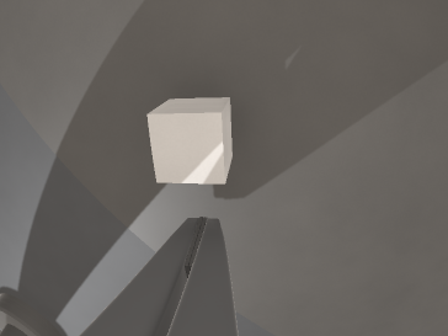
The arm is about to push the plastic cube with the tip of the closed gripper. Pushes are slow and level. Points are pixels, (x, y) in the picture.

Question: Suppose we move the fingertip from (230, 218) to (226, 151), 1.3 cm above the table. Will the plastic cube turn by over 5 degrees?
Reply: Yes.
